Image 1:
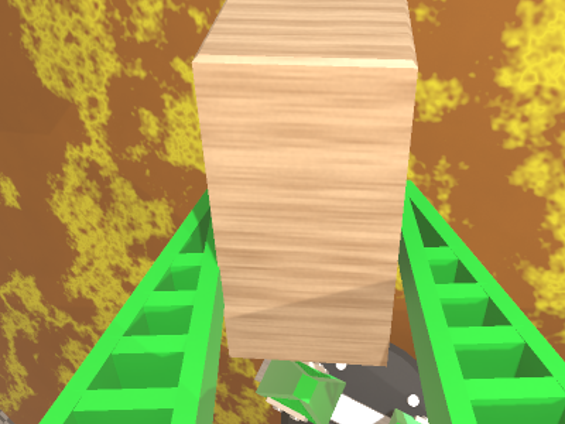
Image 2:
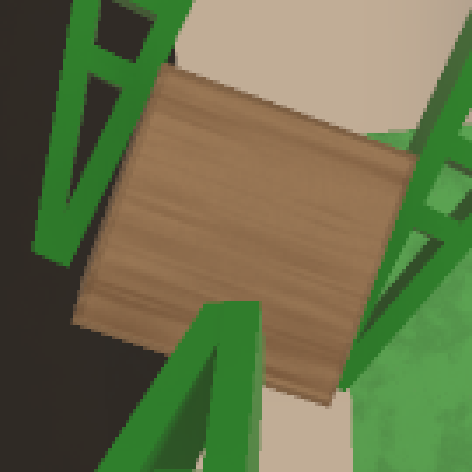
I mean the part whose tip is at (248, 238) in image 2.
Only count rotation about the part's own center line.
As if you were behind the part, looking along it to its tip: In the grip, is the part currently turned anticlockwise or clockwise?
Clockwise
